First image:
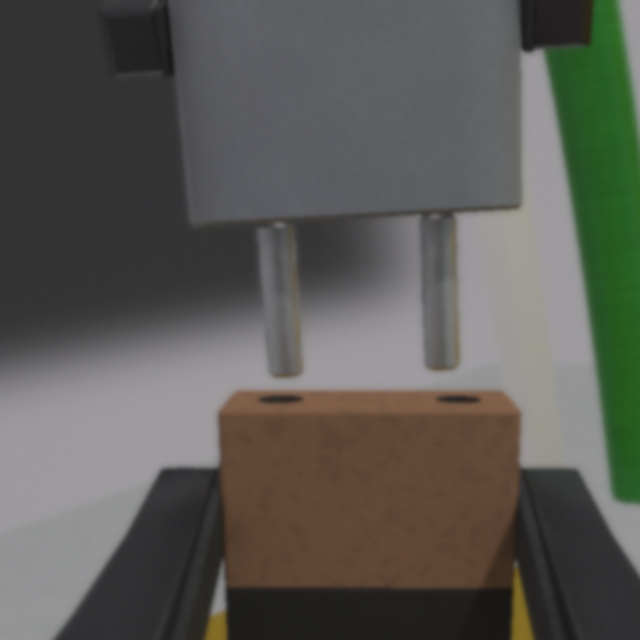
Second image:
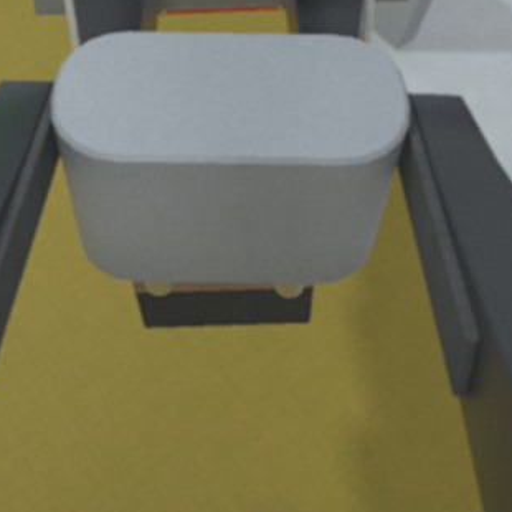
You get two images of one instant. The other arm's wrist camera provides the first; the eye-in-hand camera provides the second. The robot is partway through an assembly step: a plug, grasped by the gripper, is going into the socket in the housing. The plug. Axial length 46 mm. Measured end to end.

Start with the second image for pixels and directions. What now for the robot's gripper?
Swing the plug's rear end 3.0° to the left, pivoting on its tip. Move the plug 14.4 mm further from the camera. Then guide it straight in.
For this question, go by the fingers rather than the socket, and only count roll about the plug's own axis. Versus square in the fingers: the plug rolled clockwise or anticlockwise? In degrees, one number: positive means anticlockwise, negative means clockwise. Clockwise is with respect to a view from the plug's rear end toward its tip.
1.2
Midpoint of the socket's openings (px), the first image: (369, 399)
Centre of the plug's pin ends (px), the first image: (364, 372)
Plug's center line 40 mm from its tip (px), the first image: (345, 13)
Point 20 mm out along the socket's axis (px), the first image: (369, 205)
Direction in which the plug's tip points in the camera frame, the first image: [0.05, 0.96, 0.26]
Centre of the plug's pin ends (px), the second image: (224, 284)
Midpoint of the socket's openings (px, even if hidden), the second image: (218, 202)
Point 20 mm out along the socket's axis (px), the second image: (212, 129)
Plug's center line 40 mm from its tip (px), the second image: (229, 124)
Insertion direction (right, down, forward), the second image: [0.04, 0.62, 0.79]
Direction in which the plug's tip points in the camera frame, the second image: [-0.01, 0.63, 0.78]
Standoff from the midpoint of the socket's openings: 0.7 mm
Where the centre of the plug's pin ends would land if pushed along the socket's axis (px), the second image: (224, 286)
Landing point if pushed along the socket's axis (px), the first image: (364, 378)
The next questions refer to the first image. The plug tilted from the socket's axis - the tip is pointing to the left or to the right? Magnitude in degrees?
Right, 3.0°
